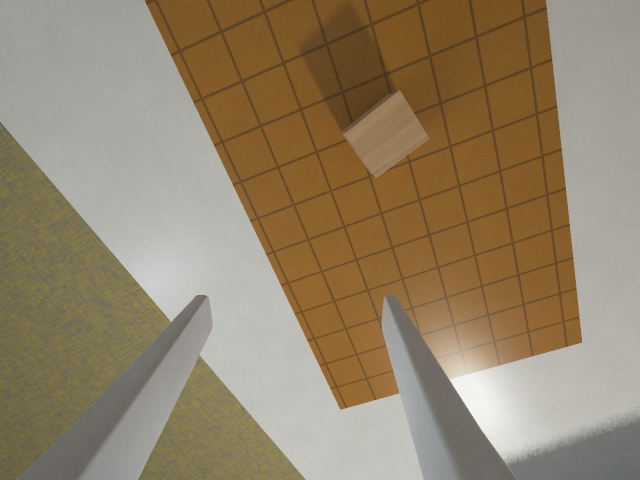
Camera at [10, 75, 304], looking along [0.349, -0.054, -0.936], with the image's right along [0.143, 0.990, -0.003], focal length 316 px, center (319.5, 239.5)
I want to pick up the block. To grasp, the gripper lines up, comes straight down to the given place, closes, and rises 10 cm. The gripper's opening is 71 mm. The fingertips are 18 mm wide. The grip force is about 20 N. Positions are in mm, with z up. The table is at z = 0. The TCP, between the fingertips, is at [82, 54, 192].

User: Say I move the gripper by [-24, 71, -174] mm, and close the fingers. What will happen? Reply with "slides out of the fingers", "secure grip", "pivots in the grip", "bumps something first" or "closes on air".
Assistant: slides out of the fingers

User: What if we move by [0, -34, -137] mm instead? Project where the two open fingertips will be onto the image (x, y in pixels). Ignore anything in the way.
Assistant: [225, 222] and [311, 222]

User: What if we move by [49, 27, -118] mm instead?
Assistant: [306, 276] and [393, 277]

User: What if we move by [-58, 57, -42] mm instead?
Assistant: [325, 139] and [479, 139]

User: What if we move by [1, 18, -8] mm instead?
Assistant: [257, 297] and [420, 298]

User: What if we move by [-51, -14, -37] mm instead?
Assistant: [178, 178] and [329, 178]

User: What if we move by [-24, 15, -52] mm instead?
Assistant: [258, 214] and [389, 214]

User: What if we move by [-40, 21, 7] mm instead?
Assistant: [232, 216] and [437, 217]

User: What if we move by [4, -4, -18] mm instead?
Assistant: [217, 298] and [367, 298]
